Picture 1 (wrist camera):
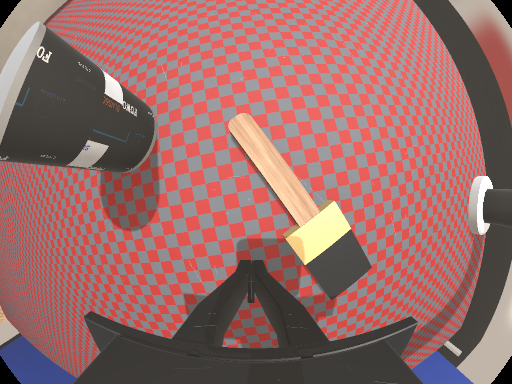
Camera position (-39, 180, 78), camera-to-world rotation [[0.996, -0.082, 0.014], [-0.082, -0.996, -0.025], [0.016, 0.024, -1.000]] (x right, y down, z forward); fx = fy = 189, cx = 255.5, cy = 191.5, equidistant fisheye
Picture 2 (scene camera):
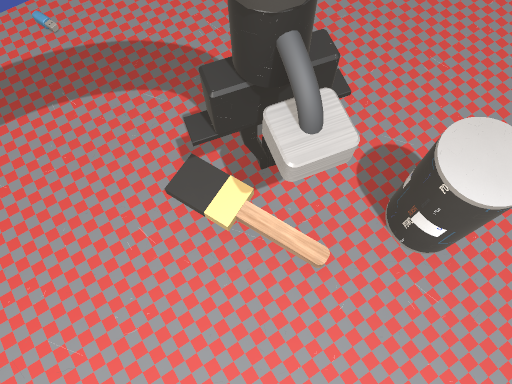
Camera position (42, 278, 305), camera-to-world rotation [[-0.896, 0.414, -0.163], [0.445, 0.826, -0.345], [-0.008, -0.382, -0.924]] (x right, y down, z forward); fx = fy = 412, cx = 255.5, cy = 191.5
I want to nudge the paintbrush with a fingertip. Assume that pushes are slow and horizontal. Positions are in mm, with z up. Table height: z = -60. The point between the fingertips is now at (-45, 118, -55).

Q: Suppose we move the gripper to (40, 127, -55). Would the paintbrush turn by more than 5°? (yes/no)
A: yes
